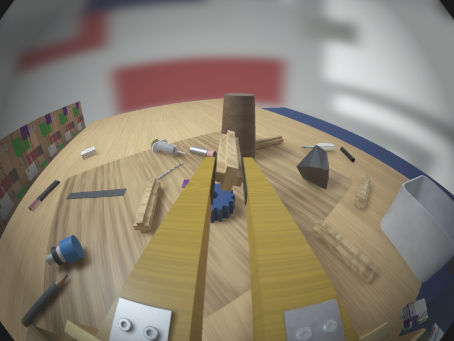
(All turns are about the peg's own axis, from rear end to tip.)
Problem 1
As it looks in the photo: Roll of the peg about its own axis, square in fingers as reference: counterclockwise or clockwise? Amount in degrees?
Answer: 15 degrees clockwise

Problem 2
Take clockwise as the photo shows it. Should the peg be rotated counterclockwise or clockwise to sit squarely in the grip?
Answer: Counterclockwise
